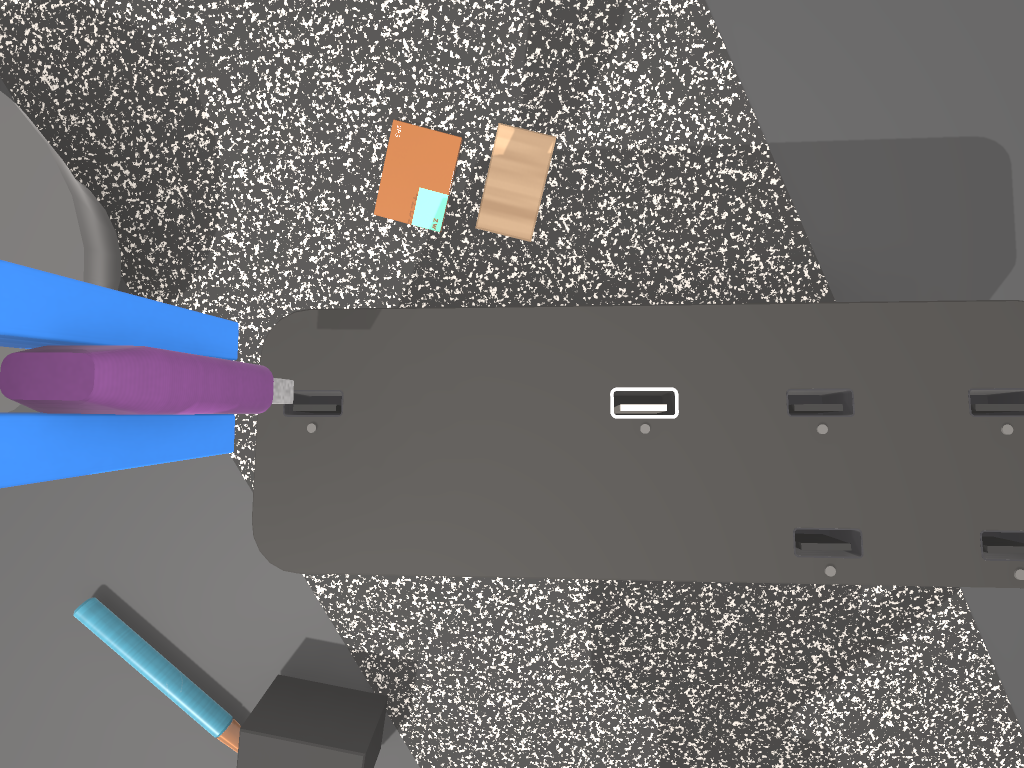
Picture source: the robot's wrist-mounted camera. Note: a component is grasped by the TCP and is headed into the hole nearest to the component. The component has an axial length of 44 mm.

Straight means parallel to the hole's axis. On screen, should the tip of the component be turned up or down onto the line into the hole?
down

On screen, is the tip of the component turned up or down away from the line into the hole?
up

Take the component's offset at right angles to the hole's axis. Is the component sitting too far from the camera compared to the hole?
Yes

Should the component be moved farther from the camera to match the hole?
No

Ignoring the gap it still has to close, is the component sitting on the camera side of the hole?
No

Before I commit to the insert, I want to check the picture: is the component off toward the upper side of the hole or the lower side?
It's off toward the upper side in the picture.

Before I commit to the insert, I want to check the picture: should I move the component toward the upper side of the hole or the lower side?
Move it toward the lower side in the picture.

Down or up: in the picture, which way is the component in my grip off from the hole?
up
